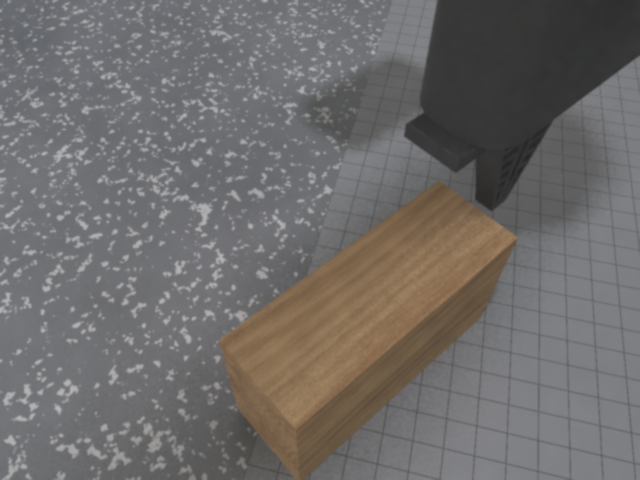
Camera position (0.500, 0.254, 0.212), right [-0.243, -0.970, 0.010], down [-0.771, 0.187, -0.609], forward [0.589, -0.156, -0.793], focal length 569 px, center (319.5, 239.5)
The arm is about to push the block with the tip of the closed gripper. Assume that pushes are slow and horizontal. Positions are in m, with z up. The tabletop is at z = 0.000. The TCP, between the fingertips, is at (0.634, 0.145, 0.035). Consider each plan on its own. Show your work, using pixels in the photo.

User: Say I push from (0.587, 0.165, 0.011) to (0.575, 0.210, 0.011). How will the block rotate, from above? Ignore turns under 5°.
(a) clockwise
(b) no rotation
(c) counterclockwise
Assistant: Center of mass: (371, 326)
Path: (479, 336) to (380, 392)
Looking along the push, its line passes 0.018 m left of the center of mass.
The fingertip meets that side 78° from head-on, so it slides along it, and the force ends up near the center of mass.
Answer: b

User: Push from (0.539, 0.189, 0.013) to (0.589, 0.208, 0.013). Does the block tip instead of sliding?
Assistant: Center of mass: (371, 326)
Path: (474, 474) to (375, 354)
The push is 0.013 m up, and the edge of the base is 0.021 m past the center of mass.
Tipping takes table friction over about 1.6, and most tables have less.
Answer: No

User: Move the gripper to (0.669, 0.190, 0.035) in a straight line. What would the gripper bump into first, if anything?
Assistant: Path of the gripper's tip: (490, 199) to (363, 160)
Height above the table: 0.035 m to 0.035 m
Nothing is in the way.
Answer: Nothing
